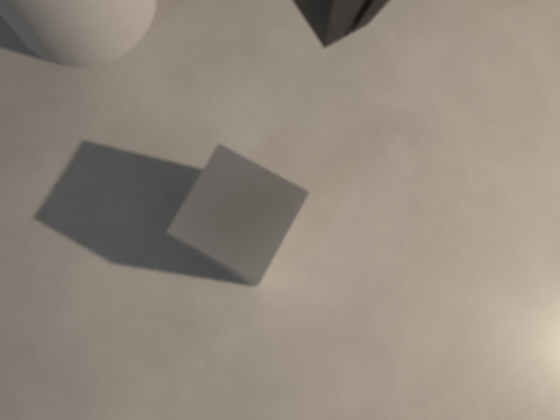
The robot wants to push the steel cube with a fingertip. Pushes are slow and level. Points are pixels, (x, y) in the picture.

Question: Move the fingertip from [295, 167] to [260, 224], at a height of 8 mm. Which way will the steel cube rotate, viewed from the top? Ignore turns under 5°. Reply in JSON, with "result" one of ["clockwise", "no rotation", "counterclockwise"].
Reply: {"result": "clockwise"}
